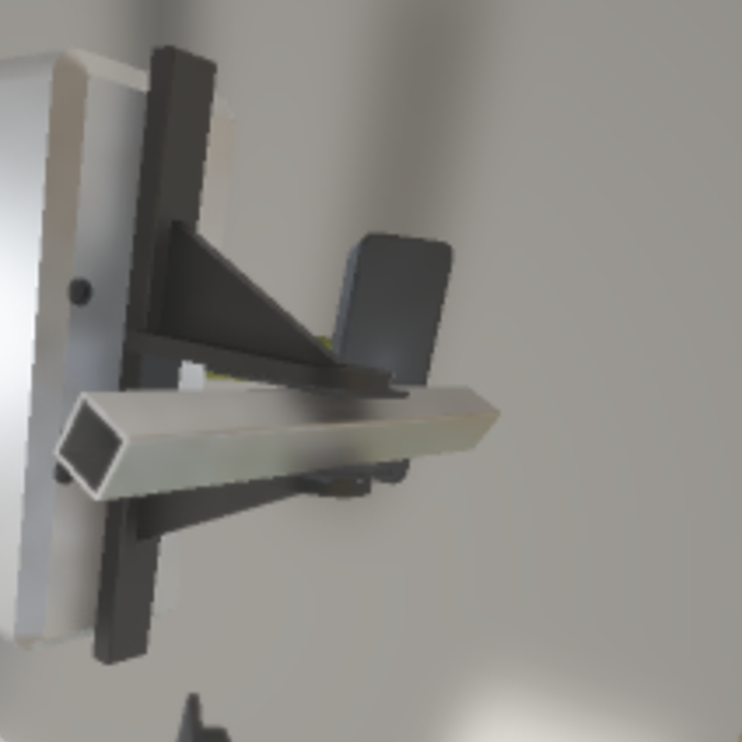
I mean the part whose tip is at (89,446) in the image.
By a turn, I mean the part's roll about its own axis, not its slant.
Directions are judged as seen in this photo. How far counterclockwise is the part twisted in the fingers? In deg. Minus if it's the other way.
-27
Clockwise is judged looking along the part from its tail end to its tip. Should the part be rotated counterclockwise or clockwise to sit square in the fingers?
clockwise
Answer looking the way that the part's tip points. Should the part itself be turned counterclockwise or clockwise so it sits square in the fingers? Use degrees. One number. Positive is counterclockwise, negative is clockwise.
-27
